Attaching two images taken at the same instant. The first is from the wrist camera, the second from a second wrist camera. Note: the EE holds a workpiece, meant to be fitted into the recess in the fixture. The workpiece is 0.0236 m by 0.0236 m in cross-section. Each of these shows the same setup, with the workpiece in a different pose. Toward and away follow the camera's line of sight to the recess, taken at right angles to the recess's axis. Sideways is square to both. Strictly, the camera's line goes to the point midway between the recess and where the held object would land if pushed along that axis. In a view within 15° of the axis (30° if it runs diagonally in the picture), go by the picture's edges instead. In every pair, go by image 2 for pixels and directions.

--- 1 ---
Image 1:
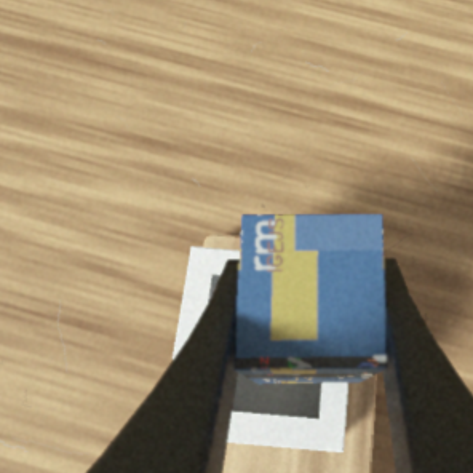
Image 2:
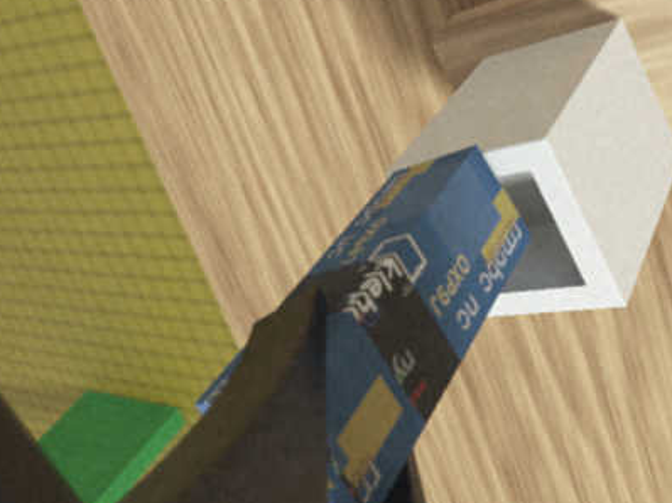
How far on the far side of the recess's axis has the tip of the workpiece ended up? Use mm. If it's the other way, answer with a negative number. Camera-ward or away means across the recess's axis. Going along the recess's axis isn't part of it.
-3
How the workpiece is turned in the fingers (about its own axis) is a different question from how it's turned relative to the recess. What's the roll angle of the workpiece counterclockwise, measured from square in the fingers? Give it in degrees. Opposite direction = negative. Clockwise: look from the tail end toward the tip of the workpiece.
0.0
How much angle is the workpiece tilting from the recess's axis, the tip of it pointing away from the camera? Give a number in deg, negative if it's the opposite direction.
0.1
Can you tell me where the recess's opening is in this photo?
[500, 237]

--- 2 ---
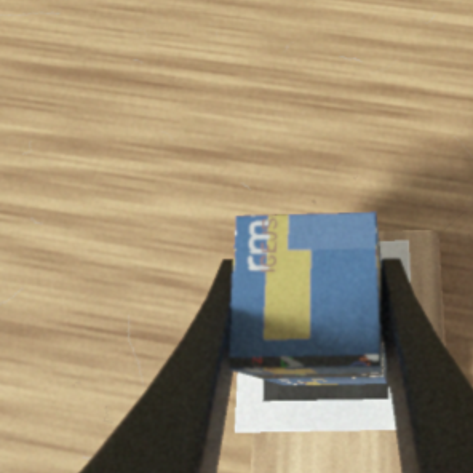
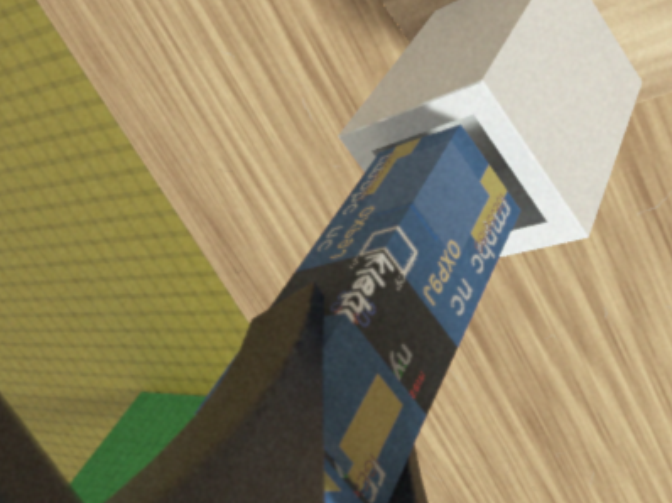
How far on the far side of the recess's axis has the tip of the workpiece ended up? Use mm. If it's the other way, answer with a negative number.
-1
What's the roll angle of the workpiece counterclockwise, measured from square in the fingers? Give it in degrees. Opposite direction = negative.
0.0
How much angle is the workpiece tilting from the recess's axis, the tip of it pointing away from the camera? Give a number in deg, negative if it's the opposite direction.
-0.1
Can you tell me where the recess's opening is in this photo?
[457, 185]

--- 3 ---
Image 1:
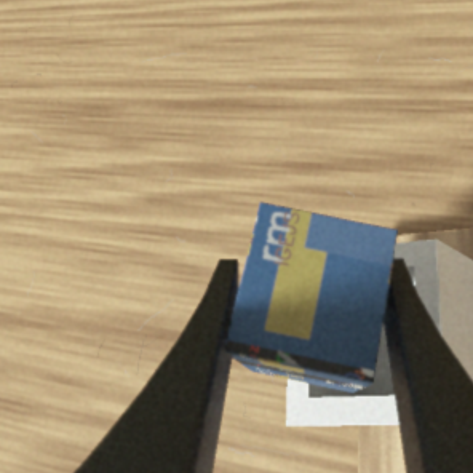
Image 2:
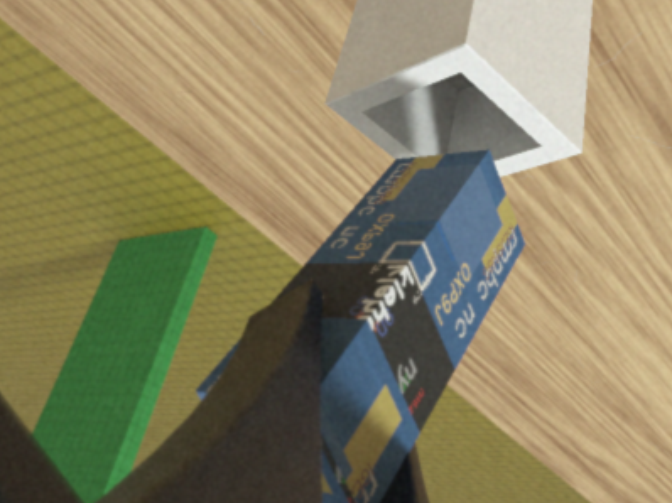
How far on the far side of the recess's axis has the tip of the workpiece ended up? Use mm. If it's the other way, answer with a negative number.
5
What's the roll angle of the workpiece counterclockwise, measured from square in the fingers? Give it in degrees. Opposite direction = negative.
-11.6
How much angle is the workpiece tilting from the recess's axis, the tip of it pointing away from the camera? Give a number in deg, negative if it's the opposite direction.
18.7
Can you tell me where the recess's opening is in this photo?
[450, 129]
